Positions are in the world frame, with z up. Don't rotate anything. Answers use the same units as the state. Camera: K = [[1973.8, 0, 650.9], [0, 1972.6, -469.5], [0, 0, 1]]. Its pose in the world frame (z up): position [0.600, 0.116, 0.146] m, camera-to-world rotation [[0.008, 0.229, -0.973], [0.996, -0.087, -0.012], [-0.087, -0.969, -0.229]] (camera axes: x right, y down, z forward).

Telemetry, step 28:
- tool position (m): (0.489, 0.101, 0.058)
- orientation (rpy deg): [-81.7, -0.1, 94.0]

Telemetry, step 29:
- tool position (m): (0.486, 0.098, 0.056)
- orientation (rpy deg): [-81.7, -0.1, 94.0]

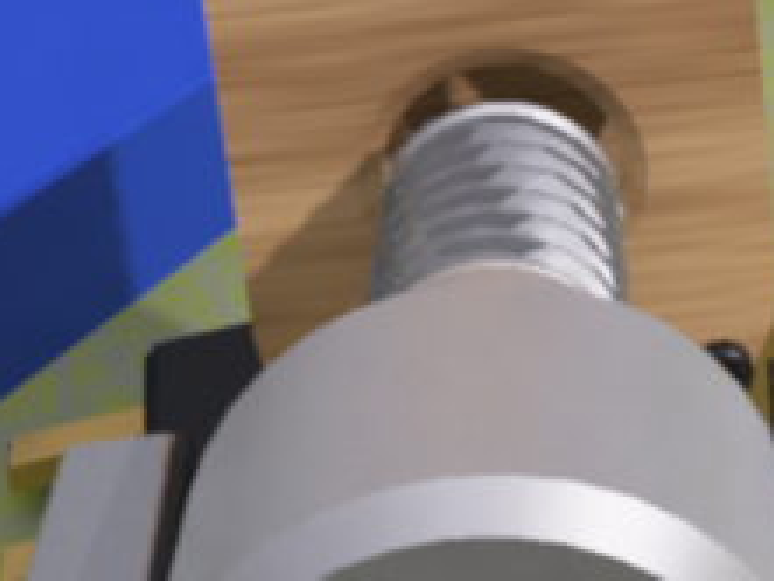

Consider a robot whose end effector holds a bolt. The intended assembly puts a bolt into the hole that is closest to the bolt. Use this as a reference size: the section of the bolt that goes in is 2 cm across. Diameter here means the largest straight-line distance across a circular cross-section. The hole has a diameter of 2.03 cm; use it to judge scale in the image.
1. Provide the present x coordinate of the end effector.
0.486
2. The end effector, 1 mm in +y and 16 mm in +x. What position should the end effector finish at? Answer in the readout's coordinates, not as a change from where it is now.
(0.502, 0.099, 0.056)
